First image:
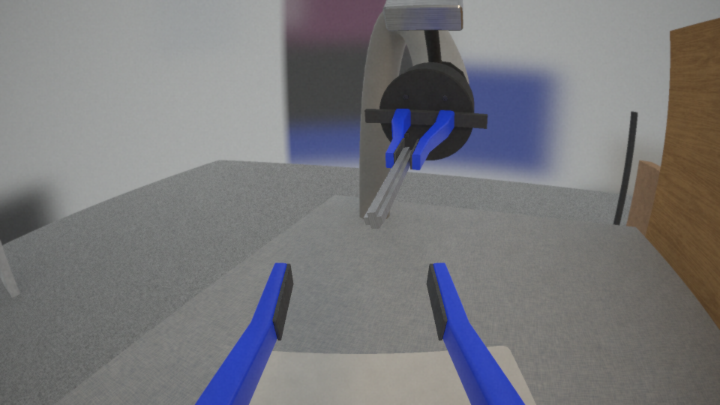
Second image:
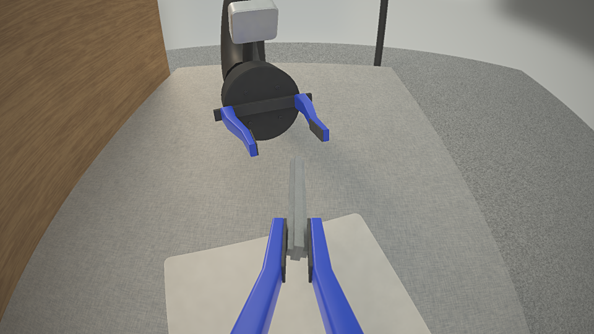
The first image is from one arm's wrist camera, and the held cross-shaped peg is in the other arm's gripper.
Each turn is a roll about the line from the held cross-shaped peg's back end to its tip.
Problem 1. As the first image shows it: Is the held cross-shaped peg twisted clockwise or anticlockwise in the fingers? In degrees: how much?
12 degrees anticlockwise
